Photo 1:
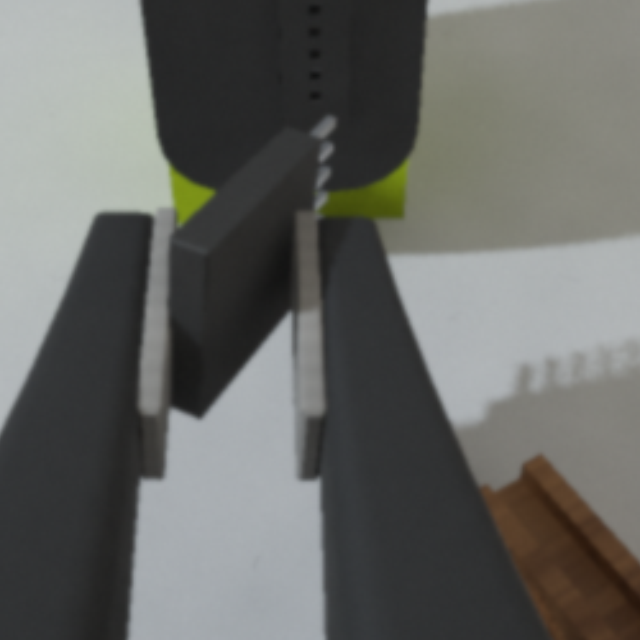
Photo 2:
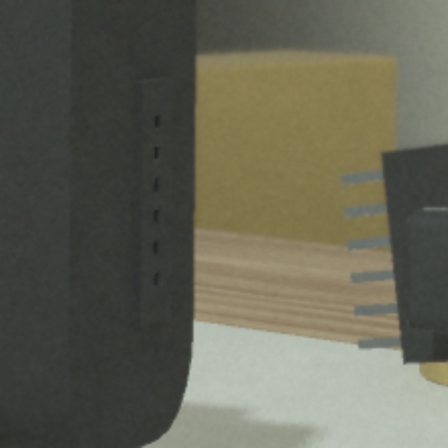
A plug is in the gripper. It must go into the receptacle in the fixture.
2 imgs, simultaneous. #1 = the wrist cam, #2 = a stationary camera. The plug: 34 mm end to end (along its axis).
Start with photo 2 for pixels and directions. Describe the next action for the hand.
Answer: Tilt the plug's tail end 7.0 degrees toward the bottom of the picture and 28.4 degrees to the far side, pivoting on its leading end. Roll it 3.7 degrees counterclockwise, as seen from its tail end. Shift the plug 5 mm toward the top of the picture and 1 mm to the near side. Then guide it straight in.
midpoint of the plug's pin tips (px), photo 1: (324, 182)
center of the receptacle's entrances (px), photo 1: (314, 44)
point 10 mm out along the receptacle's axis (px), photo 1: (317, 89)
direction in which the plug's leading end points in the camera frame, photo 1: [0.41, -0.48, 0.77]
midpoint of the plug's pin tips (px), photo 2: (352, 261)
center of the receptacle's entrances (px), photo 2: (157, 200)
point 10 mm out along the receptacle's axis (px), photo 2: (243, 206)
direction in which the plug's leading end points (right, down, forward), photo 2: [-0.54, 0.16, 0.82]
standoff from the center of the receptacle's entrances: 22 mm
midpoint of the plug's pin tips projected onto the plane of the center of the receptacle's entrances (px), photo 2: (157, 247)
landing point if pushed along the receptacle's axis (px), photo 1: (317, 76)
